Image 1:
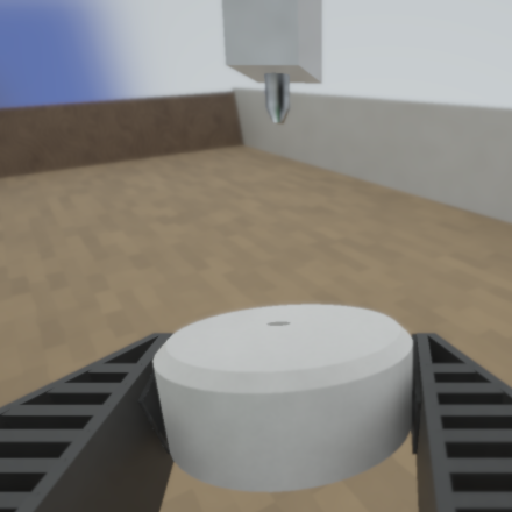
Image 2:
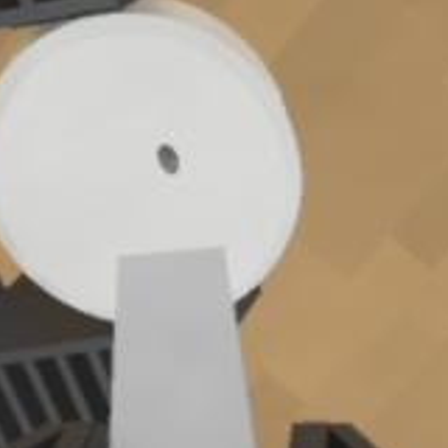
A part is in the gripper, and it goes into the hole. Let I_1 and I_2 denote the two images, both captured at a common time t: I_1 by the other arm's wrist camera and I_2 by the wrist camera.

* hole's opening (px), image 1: [278, 323]
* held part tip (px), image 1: [278, 123]
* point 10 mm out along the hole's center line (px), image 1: [273, 264]
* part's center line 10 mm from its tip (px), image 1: [275, 44]
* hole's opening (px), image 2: [168, 159]
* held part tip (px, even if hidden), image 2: [177, 272]
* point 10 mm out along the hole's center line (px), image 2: [168, 185]
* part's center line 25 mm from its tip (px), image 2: [185, 400]
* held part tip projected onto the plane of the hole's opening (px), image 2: [175, 179]
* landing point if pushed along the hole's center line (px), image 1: [294, 323]
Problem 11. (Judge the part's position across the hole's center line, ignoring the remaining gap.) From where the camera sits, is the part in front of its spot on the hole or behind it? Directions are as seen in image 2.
behind
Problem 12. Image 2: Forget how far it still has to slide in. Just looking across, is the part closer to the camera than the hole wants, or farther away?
farther away
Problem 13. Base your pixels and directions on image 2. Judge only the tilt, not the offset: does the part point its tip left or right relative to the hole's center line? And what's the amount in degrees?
left, 1°
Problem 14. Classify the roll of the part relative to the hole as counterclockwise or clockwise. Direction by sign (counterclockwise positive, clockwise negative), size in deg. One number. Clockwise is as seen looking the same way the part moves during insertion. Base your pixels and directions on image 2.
-12
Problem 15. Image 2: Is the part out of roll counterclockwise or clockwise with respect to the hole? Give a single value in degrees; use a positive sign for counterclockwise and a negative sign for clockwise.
-12
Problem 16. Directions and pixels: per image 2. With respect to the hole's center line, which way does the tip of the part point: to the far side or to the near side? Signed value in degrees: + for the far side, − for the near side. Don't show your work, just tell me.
-3
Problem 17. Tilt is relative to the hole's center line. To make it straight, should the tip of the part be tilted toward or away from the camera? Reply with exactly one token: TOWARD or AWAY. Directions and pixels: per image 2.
AWAY
